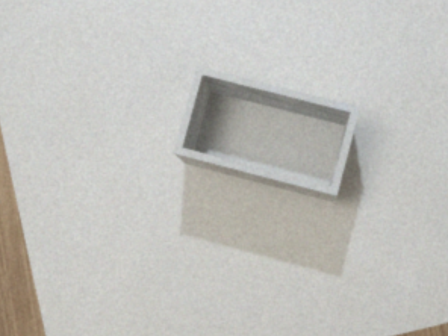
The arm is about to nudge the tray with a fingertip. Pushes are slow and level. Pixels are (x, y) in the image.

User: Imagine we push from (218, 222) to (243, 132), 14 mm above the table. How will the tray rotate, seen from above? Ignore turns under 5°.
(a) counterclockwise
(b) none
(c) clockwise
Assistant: c

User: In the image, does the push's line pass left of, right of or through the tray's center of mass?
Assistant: Left of it

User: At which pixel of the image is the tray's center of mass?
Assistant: (267, 138)
